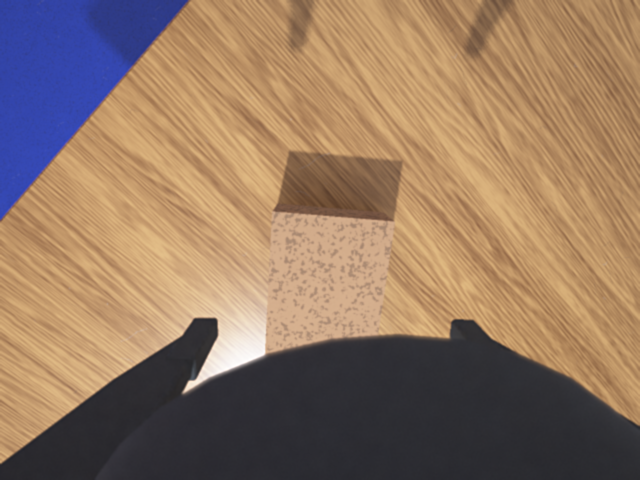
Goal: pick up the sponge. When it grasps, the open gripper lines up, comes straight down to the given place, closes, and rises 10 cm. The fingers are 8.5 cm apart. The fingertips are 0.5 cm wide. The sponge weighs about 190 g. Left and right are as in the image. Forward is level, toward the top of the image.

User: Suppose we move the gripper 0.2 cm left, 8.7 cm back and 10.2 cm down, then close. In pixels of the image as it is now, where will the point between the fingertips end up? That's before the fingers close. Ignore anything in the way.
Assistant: (321, 361)

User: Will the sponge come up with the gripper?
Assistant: No.
